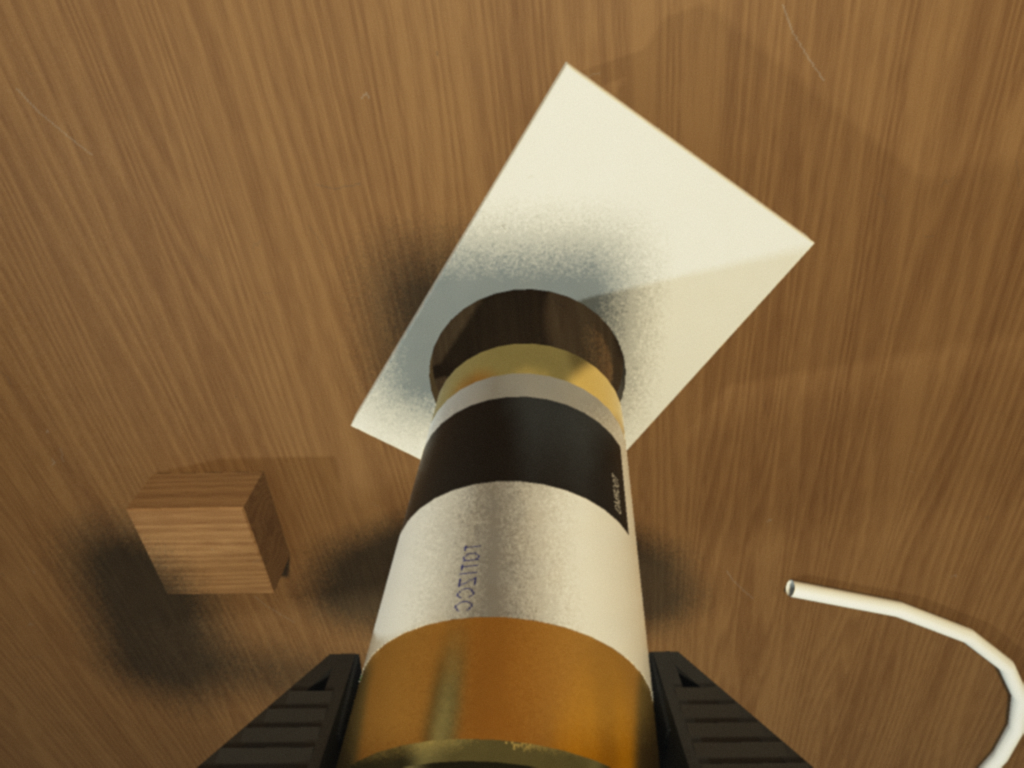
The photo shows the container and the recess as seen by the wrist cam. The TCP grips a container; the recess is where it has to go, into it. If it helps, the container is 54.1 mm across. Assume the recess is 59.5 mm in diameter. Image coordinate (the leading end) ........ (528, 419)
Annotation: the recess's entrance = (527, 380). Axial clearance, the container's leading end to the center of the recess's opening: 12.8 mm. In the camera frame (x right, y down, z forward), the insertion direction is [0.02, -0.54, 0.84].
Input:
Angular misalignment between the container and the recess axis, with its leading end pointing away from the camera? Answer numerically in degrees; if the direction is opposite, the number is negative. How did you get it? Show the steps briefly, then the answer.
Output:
If it were straight, the container would be seen about 35° from end-on
It's seen about 38° from end-on
Its back end leans 38 - 35 = 3° farther from the camera, so its leading end points closer to the camera
=> -3
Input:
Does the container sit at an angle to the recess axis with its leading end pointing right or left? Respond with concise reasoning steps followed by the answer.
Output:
Leading end at (528, 419)
50 mm back along its center line: (517, 553)
If it were straight, that would be at (526, 544)
The difference has a component of 8.5 px left
At about 4.38 px/mm, that's 8.5 / 4.38 = 1.9 mm
Its back end leans asin(1.9 / 50) = 2° that way, so its leading end points right
=> Right
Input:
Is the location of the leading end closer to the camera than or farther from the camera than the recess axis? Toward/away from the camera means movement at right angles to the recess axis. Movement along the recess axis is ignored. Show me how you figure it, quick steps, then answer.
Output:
Leading end at (528, 419), recess at (527, 380)
Gap along the axis ≈ 12.8 mm
Pushed straight in, it lands at (529, 395)
Its miss has a component of 15.4 px farther from the camera
Scale that way ≈ 2.78 px/mm
Offset = 15.4 / 2.78 = 5.5 mm
=> Farther
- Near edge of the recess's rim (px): (529, 289)
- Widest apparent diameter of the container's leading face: 172 px
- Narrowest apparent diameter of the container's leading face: 135 px
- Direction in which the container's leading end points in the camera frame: [0.06, -0.59, 0.81]
